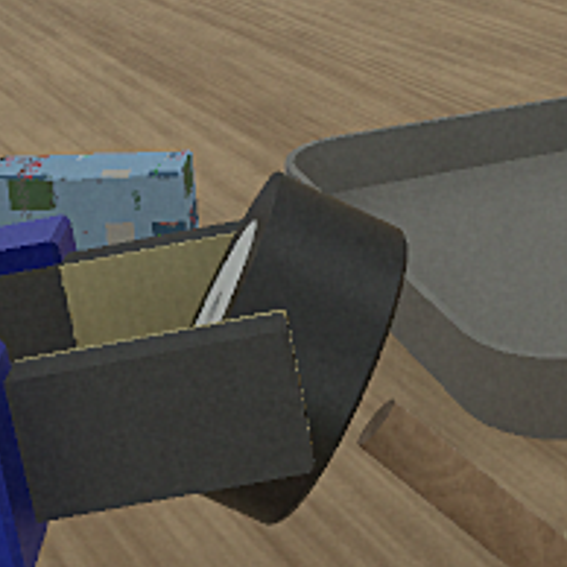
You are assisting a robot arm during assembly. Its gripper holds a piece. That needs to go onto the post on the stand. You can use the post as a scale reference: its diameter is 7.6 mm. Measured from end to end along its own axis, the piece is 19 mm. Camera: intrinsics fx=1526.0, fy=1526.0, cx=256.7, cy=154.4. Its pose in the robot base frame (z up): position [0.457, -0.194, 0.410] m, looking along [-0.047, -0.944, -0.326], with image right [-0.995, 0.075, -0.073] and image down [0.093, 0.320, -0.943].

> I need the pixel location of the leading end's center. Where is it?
[336, 376]
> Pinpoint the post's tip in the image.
[375, 422]
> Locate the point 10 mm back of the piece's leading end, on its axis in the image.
[269, 344]
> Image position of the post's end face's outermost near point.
[380, 426]
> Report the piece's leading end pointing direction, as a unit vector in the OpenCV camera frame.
[0.90, 0.43, 0.08]
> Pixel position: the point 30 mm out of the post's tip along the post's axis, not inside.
[198, 278]
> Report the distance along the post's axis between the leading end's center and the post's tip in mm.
7 mm
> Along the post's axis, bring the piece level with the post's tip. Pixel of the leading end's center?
[377, 409]
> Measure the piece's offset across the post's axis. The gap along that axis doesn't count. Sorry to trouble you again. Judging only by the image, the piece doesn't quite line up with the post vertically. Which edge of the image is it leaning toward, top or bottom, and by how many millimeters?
Top, 1 mm
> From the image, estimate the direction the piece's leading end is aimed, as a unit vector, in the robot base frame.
[-0.86, 0.13, -0.49]
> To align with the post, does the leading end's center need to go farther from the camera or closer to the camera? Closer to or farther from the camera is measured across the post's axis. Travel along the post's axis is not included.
Closer
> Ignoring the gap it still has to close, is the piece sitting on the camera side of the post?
No
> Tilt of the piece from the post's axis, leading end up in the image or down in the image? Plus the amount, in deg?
14.0° up
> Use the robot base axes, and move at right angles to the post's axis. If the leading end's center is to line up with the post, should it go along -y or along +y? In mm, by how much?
4 mm +y
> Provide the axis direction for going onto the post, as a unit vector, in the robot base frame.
[-0.71, 0.22, -0.67]
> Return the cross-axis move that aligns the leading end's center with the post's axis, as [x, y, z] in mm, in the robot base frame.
[0.9, 4.4, 0.5]
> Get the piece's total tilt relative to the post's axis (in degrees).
14.1
